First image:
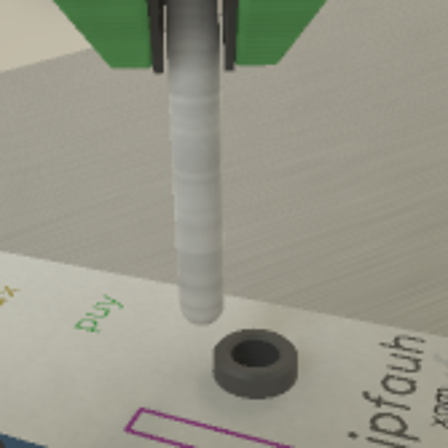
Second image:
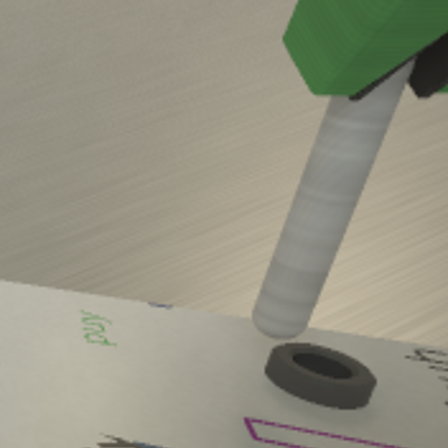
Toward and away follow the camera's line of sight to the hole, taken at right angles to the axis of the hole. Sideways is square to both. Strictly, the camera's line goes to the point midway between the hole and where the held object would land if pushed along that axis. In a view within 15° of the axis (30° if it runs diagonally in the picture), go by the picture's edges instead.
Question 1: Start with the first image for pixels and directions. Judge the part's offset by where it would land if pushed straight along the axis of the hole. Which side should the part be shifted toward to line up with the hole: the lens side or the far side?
the lens side
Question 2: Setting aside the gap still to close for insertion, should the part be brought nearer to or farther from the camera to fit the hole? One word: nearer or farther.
nearer
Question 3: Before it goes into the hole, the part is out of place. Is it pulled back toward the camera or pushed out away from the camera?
Pushed out
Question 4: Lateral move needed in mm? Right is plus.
5 mm
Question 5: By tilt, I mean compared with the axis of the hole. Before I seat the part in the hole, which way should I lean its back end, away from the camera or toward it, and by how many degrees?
Away from the camera, by 2 degrees.
